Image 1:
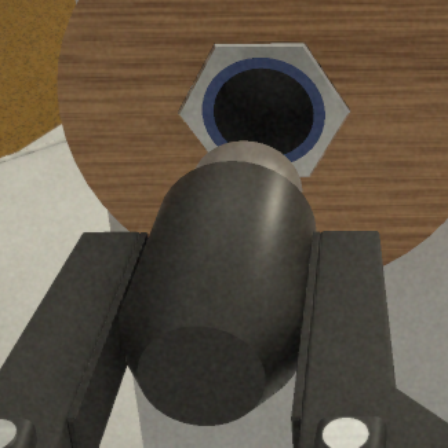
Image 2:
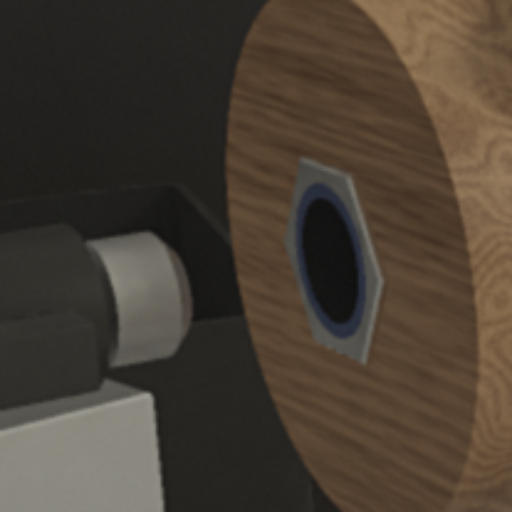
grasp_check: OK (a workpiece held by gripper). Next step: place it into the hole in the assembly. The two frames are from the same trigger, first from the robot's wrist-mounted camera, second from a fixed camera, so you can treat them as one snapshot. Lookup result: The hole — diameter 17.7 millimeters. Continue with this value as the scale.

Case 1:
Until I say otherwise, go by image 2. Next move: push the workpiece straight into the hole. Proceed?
Yes. It's lined up and straight, so push it straight in.
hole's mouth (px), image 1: (263, 113)
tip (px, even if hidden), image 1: (248, 181)
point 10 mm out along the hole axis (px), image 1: (257, 140)
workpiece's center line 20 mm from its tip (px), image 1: (231, 253)
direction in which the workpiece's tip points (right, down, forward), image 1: [0.00, -0.44, 0.90]
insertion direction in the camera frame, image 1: [0.00, -0.45, 0.89]
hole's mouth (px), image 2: (330, 261)
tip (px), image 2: (173, 291)
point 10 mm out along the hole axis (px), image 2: (264, 273)
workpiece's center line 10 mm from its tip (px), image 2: (104, 303)
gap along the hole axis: 23.4 mm
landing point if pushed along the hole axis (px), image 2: (330, 261)
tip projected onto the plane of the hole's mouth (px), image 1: (264, 114)
